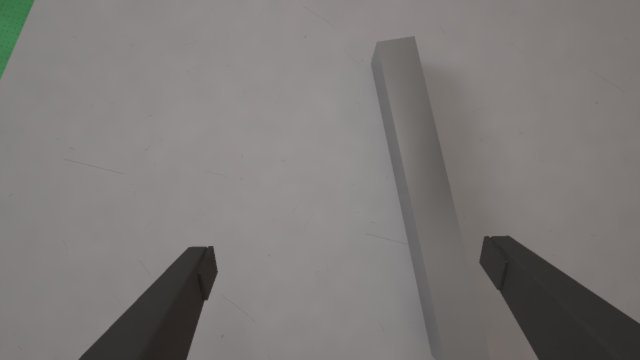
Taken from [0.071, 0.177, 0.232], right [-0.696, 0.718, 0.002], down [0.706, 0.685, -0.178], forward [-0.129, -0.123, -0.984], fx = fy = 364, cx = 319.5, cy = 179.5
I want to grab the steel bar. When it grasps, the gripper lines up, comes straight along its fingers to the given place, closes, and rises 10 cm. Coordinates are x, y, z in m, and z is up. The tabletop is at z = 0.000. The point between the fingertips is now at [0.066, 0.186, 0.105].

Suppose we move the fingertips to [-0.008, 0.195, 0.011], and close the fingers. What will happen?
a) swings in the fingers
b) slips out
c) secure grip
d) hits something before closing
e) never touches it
c

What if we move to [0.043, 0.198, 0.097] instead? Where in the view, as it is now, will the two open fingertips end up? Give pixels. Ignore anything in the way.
[289, 234] and [536, 225]

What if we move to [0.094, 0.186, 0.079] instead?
[182, 308] and [408, 299]

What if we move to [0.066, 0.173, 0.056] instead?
[226, 236] and [415, 229]
